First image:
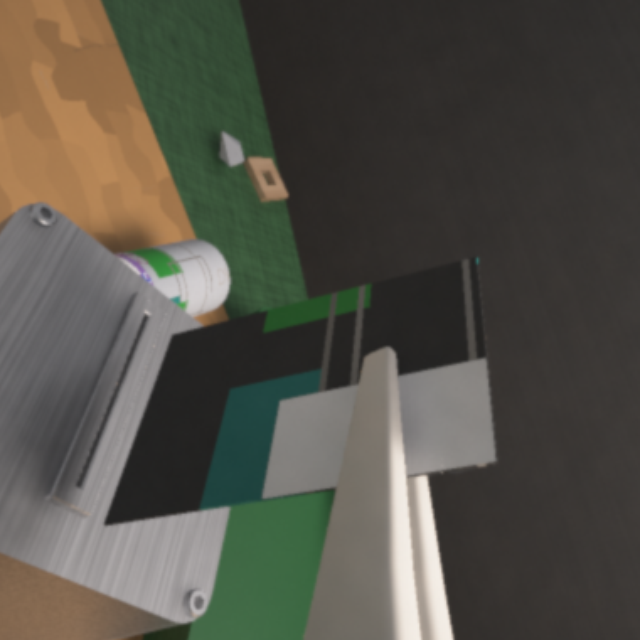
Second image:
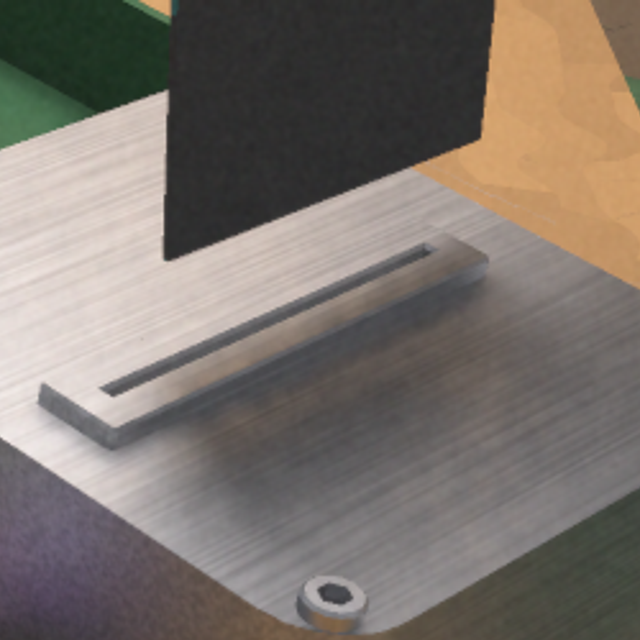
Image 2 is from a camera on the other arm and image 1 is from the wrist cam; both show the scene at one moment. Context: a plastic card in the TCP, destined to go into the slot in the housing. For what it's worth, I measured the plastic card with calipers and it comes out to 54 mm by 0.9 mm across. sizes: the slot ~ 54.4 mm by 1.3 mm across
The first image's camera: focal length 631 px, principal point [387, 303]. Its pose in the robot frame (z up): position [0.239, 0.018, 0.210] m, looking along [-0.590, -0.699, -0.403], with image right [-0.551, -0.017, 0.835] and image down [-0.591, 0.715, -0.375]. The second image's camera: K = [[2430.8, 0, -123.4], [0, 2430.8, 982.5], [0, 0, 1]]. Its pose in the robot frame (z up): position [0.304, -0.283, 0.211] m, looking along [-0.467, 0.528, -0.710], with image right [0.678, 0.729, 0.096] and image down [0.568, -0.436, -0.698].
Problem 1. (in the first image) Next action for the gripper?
Swing the plastic card's tail end 10° toward the top of the picture and 7° nearer to the camera, pivoting on its leading end. Shift the plastic card 9 mm toward the top of the picture and 6 mm further from the camera. Then slide it straight in.
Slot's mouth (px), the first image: [117, 389]
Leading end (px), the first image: [142, 418]
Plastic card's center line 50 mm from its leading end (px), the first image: [327, 379]
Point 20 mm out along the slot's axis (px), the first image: [172, 363]
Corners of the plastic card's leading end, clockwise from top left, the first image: [169, 338], [171, 340], [107, 520], [104, 518]
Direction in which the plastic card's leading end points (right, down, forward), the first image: [-0.93, 0.23, 0.28]
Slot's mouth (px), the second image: [277, 315]
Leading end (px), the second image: [330, 197]
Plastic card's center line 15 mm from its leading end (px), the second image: [340, 56]
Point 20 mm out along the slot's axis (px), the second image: [318, 142]
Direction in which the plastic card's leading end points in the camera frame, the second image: [0.04, 0.81, 0.58]
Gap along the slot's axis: 9 mm
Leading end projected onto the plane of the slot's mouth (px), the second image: [311, 274]
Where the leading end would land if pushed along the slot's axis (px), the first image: [116, 430]
